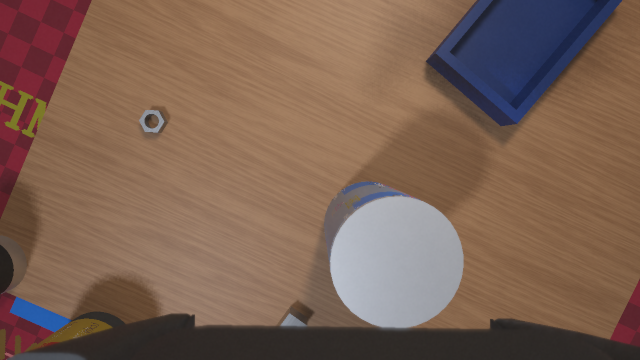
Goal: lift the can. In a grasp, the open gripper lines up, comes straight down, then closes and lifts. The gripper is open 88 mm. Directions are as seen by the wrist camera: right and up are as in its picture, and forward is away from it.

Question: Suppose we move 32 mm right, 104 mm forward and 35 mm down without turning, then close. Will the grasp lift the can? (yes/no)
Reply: no

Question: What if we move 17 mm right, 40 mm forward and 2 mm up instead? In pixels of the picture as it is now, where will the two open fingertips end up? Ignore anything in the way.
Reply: (269, 283) and (495, 287)

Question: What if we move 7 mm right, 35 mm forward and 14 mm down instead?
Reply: (239, 328) and (473, 331)
